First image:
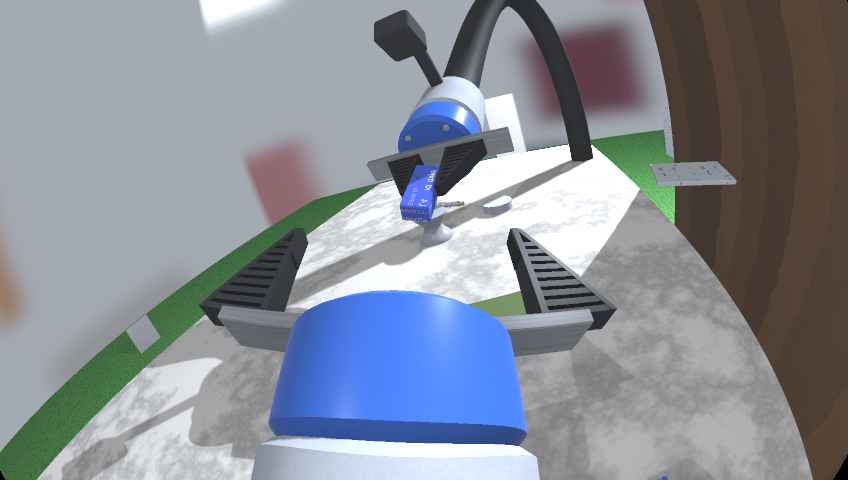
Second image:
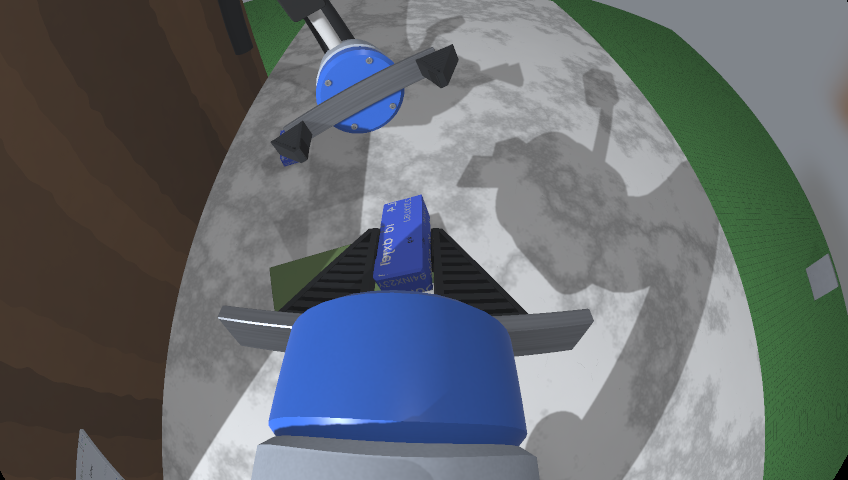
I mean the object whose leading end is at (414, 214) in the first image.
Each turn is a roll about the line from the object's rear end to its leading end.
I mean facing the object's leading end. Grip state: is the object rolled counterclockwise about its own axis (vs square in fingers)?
no
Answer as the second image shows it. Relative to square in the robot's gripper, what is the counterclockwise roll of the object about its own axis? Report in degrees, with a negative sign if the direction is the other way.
+18
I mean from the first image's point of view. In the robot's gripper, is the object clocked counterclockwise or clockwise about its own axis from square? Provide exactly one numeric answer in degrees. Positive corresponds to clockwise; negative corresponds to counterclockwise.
+18
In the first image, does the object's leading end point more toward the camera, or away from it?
toward
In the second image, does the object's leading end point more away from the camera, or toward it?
away
